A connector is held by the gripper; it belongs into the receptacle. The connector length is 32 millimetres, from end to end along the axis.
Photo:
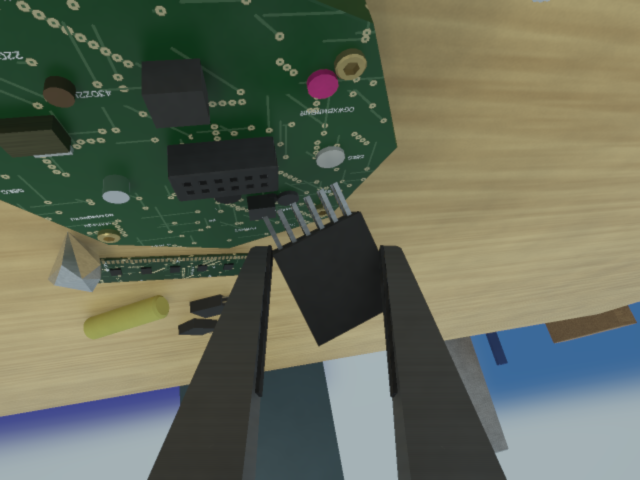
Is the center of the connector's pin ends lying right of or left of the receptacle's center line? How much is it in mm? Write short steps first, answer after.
Tip at [299, 200], receptacle at [227, 185]
Gap along the axis ≈ 7.8 mm
Pushed straight in, it lands at [293, 172]
Its miss has a component of 68.0 px right
Scale that way ≈ 4.25 px/mm
Offset = 68.0 / 4.25 = 16.0 mm
Answer: 16.0 mm right

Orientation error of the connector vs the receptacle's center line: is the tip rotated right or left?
left

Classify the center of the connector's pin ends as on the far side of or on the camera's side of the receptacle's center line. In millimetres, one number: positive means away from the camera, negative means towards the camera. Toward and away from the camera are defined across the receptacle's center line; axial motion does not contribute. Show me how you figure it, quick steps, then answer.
Tip at [299, 200], receptacle at [227, 185]
Gap along the axis ≈ 7.8 mm
Pushed straight in, it lands at [293, 172]
Its miss has a component of 4.9 px towards the camera
Scale that way ≈ 2.4 px/mm
Offset = 4.9 / 2.4 = 2.0 mm
Answer: -2.0

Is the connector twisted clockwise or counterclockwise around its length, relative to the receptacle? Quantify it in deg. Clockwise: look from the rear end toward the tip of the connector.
5° counterclockwise

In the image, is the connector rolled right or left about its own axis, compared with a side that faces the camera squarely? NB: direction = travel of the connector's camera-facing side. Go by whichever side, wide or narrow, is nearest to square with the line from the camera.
right

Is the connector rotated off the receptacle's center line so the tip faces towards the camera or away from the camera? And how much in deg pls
29° towards
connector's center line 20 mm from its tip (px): [336, 276]
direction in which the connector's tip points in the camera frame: [-0.43, -0.89, -0.12]
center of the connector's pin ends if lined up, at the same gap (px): [230, 213]
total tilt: 34°
